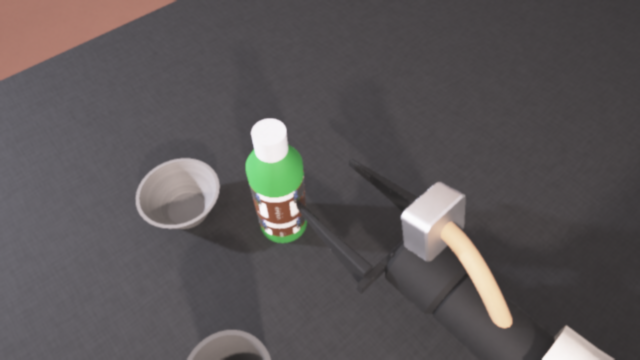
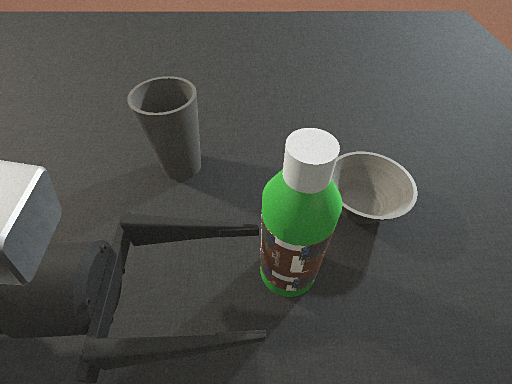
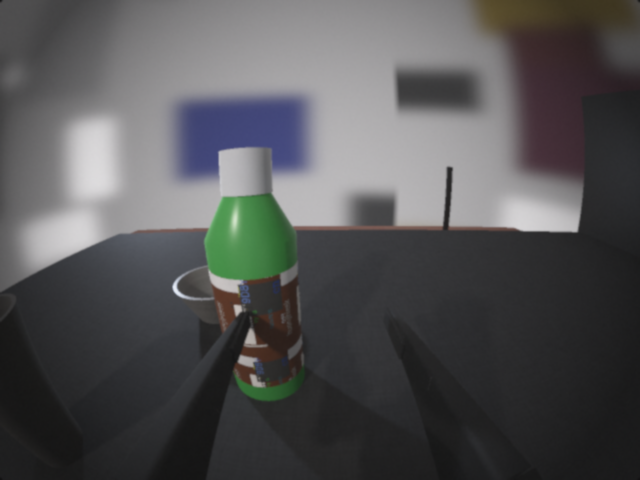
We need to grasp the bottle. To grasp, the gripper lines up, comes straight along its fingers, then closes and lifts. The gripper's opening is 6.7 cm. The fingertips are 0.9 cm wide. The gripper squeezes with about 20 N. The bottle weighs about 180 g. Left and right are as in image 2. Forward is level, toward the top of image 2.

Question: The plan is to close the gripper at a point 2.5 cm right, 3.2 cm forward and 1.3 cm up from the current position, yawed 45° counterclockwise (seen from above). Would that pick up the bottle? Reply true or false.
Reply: true
